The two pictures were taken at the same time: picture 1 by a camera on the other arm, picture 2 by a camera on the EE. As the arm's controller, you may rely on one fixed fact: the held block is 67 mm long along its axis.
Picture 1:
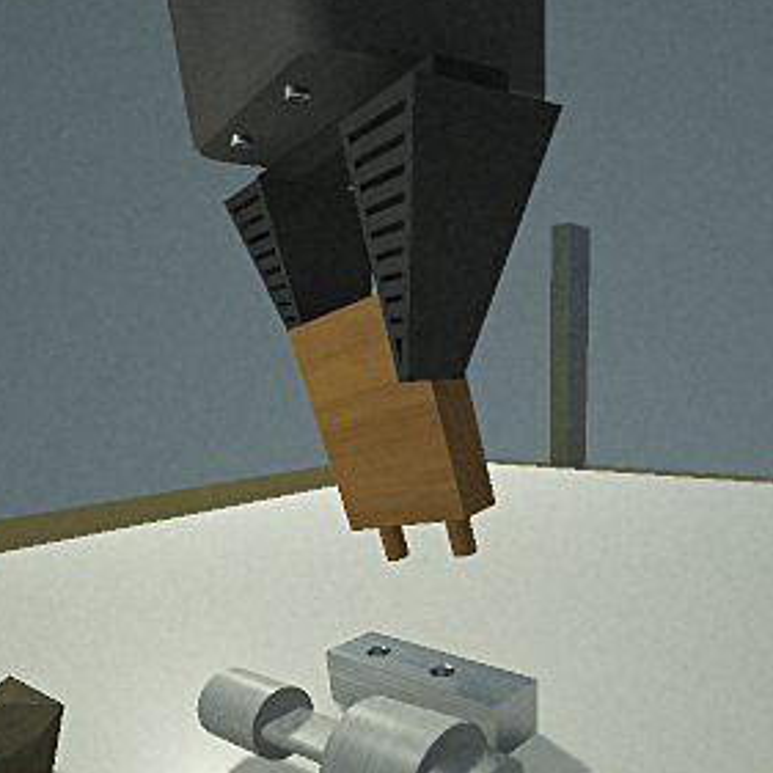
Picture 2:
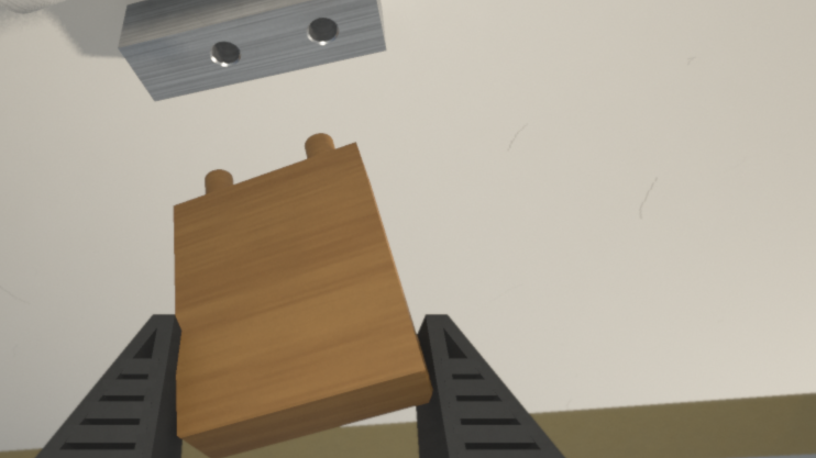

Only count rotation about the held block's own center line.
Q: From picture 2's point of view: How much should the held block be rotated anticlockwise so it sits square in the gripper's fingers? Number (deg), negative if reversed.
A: -19

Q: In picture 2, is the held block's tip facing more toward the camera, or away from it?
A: away

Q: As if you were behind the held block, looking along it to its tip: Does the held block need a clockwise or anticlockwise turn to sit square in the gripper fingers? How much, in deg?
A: 19 degrees clockwise

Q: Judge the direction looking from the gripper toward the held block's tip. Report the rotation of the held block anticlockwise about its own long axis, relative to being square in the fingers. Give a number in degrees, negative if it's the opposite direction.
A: 19

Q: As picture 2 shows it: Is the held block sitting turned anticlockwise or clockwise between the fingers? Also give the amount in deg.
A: 19 degrees anticlockwise
